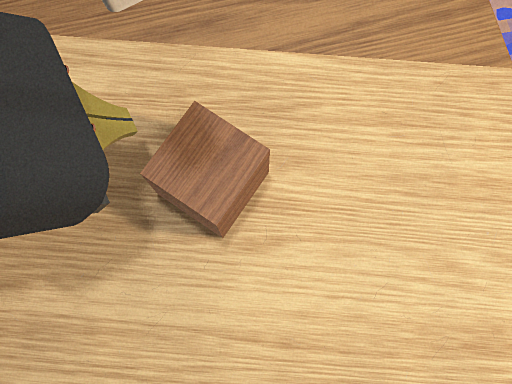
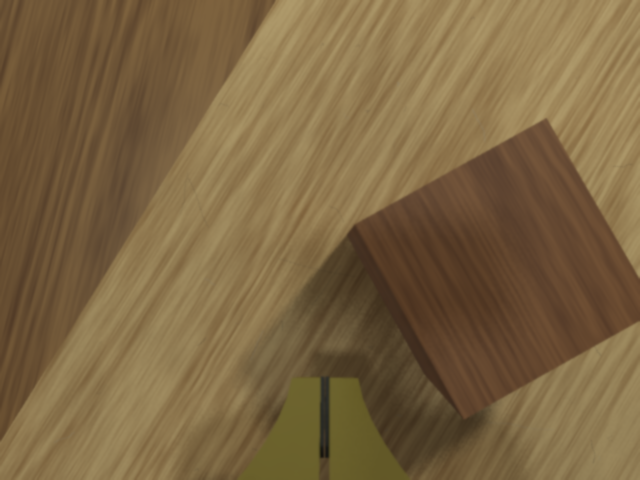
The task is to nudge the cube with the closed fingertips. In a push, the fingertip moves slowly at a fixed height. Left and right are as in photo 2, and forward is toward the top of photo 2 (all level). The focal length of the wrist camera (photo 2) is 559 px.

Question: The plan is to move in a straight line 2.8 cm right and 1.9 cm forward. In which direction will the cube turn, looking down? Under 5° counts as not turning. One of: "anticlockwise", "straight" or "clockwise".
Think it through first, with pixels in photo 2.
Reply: The push goes from [324, 382] to [439, 305].
In photo 2, it goes mostly right.
The center of mass is at [475, 266]. Projected to the push's height, it's at [498, 266].
The push's line passes through the center of mass.
Pushing right, through the center of mass, slides it with almost no turn.
Answer: straight

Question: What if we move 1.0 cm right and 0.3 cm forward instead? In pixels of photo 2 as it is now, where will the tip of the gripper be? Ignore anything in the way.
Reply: [365, 371]

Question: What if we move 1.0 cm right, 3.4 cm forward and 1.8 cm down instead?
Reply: [361, 244]

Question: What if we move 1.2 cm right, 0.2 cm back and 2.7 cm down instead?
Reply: [365, 370]

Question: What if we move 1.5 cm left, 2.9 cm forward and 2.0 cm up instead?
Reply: [256, 264]
